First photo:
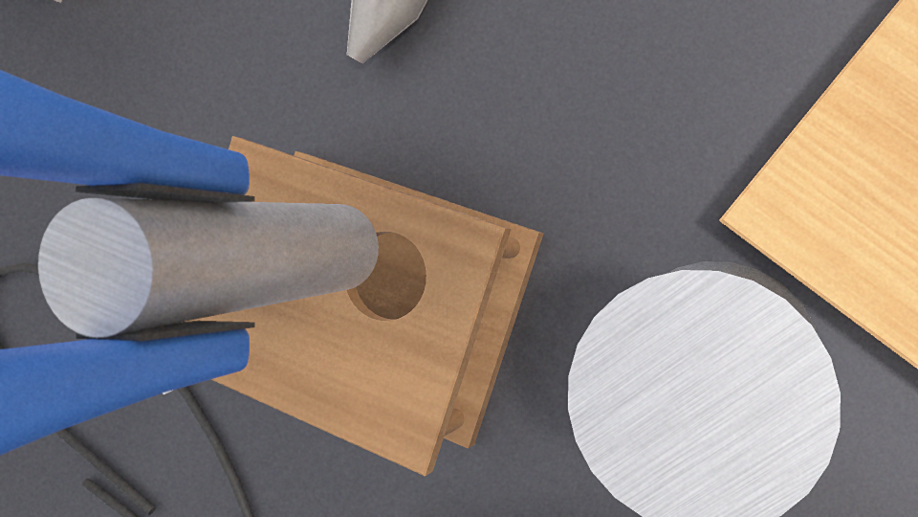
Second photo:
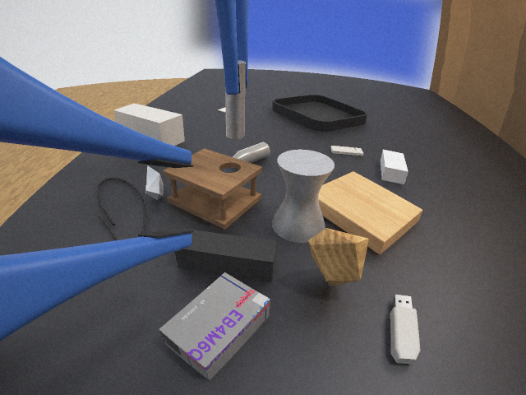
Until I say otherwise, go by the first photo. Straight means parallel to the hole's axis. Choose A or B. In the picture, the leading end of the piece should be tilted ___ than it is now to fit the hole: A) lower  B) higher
A
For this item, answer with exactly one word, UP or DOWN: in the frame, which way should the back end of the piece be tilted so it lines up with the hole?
UP
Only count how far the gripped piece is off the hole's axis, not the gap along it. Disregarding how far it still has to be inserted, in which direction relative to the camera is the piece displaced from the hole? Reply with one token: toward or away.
toward
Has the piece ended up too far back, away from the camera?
No
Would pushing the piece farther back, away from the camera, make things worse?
No
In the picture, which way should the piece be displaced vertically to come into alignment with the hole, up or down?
Down
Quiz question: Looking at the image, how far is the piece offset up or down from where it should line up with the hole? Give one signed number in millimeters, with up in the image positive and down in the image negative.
+5.6 mm
